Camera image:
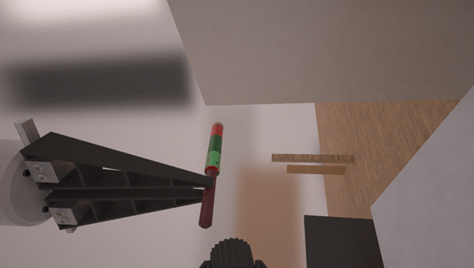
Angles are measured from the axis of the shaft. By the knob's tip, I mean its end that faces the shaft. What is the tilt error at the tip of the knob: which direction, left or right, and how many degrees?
Left, 7°
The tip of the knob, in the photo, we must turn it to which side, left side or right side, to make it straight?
right
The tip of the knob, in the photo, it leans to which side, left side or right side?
left
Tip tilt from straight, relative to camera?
5° away from the camera.
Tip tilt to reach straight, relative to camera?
5° toward the camera.
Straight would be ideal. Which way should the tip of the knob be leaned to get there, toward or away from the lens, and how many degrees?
Toward the lens, 5°
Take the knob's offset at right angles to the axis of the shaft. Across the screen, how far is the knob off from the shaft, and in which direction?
16.4 mm to the right
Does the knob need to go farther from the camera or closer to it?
Closer to the camera, by 7.0 mm.
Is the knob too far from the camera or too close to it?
Too far from the camera, by 7.0 mm.
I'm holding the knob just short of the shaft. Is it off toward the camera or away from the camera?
It's off away from the camera.
